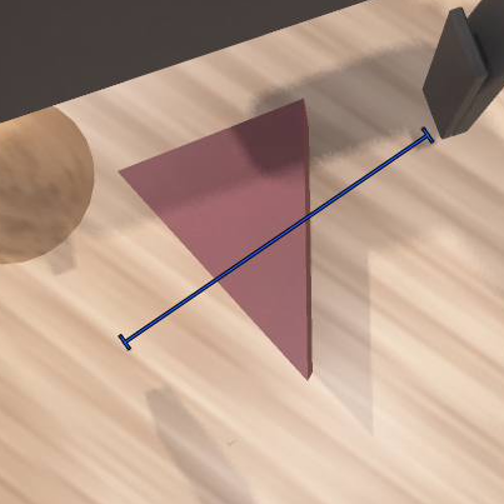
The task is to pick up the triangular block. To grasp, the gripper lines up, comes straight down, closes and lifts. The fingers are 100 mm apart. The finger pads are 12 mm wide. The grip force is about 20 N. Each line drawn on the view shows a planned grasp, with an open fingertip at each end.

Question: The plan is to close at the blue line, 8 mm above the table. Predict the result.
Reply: It's held firmly, and lifts cleanly.
